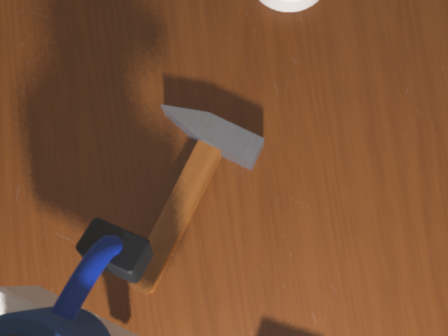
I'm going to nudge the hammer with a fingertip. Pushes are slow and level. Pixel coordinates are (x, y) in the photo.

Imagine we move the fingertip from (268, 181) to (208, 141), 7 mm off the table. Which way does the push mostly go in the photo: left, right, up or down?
left

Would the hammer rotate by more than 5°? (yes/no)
no
